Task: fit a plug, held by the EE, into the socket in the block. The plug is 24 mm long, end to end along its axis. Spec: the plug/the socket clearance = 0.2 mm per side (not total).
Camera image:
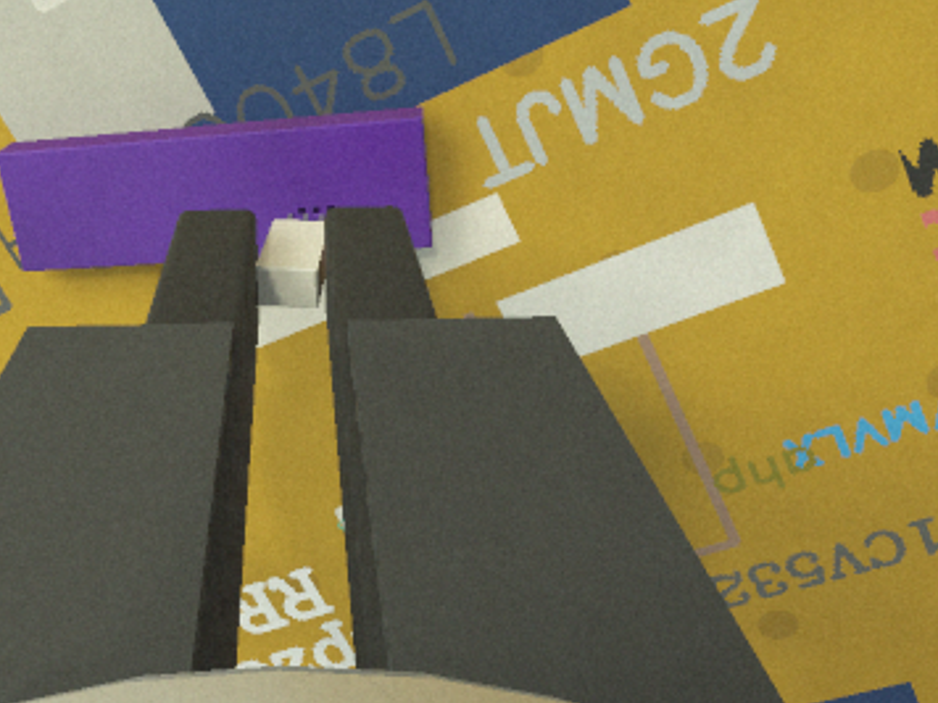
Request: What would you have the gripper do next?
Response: Turn the plug 5.8° counterclockwise, as seen from its rear end. Move the plug 1.5 mm right and 2.4 mm to the far side. Then guide it straight in.
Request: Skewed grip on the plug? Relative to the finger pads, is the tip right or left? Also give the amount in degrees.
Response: 7.6° right
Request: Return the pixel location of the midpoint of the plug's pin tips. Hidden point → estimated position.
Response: (306, 223)
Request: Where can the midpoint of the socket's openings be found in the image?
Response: (317, 217)
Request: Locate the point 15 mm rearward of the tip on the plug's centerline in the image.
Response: (295, 260)
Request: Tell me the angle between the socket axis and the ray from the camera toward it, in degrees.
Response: 22.2
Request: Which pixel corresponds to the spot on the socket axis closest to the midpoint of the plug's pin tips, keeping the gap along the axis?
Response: (311, 238)
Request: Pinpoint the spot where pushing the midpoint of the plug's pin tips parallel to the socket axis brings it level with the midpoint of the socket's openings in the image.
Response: (312, 202)
